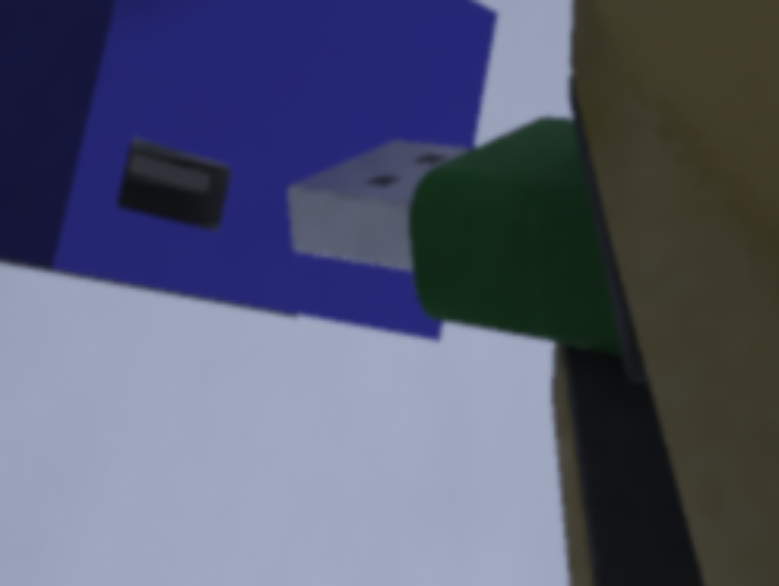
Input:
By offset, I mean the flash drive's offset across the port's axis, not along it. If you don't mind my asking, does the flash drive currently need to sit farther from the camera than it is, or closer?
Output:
farther
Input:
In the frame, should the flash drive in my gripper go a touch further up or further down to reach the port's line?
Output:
down
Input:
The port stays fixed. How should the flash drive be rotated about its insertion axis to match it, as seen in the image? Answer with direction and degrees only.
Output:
clockwise 26 degrees
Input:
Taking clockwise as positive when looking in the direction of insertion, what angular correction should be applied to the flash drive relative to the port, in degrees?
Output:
26°
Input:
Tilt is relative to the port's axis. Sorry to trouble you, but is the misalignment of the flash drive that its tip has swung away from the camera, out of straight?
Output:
Yes
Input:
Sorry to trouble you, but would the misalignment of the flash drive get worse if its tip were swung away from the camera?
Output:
Yes
